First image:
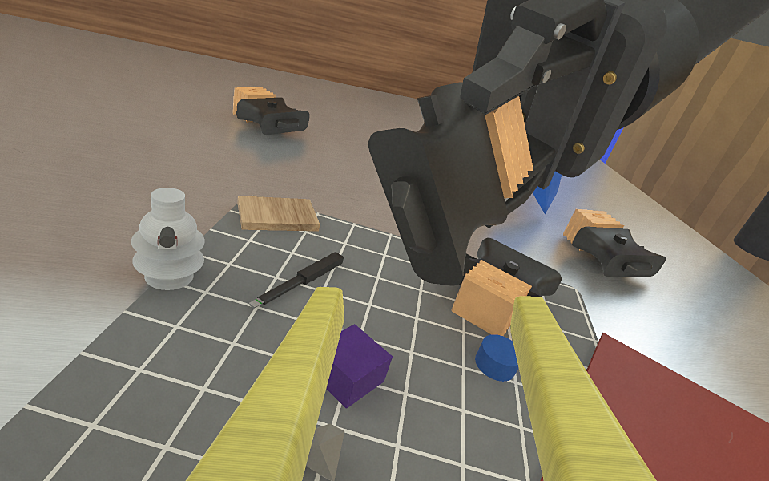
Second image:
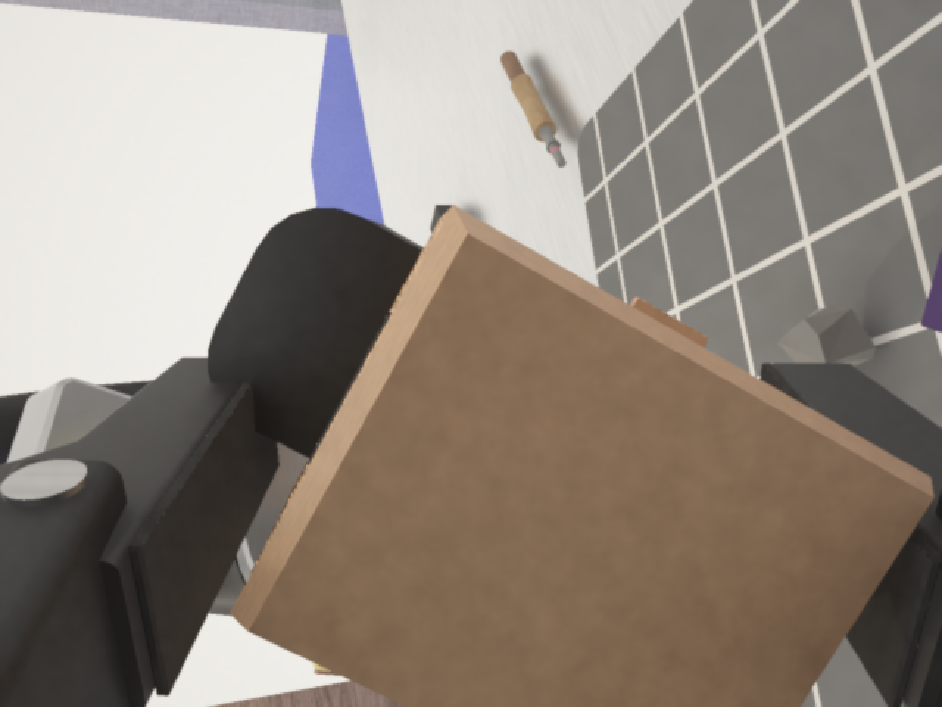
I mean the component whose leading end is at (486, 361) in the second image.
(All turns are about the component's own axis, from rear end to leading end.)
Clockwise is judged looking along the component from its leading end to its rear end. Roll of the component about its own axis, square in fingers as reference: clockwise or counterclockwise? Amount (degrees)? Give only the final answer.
Counterclockwise, 28.7 deg
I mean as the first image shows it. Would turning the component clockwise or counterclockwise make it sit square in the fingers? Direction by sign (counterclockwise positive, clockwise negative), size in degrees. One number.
-28.7
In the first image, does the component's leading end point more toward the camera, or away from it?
Toward
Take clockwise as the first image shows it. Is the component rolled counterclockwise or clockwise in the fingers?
Counterclockwise
